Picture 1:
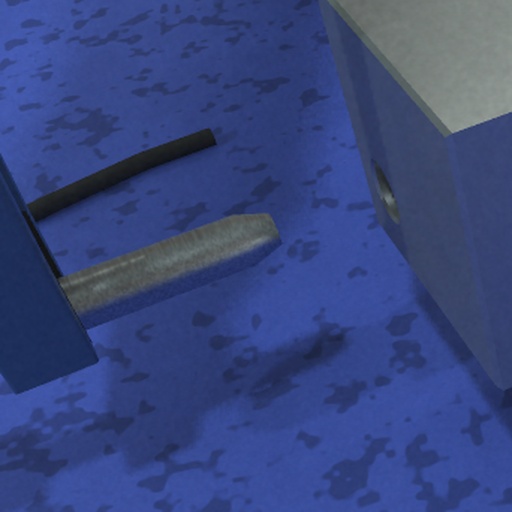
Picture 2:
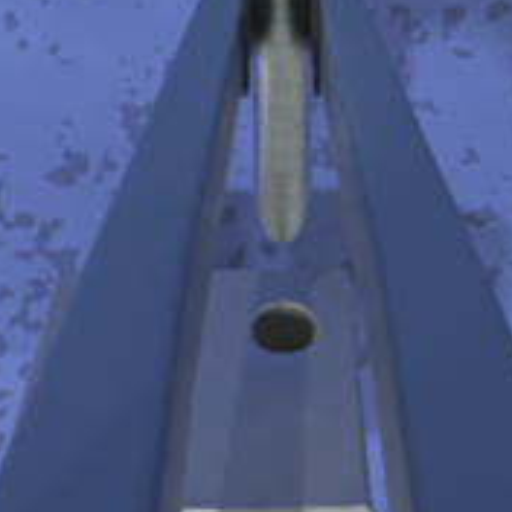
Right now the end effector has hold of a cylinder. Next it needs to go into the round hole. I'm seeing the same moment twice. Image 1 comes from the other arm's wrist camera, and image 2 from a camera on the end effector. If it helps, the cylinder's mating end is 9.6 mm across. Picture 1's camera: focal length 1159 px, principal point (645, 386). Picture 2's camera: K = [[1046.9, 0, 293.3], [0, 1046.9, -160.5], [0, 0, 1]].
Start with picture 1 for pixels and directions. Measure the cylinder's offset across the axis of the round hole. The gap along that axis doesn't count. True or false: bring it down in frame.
True
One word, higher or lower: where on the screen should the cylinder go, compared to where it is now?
lower
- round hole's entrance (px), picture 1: (384, 191)
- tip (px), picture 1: (275, 228)
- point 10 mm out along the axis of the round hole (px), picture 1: (333, 211)
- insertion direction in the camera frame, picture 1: [0.86, -0.40, 0.32]
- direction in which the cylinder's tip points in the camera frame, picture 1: [0.86, -0.40, 0.32]
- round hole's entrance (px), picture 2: (283, 326)
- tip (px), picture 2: (282, 230)
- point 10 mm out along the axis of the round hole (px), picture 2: (283, 279)
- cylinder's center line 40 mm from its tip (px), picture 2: (280, 17)
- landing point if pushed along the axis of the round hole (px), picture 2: (283, 330)
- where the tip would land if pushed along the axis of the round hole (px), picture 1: (384, 188)
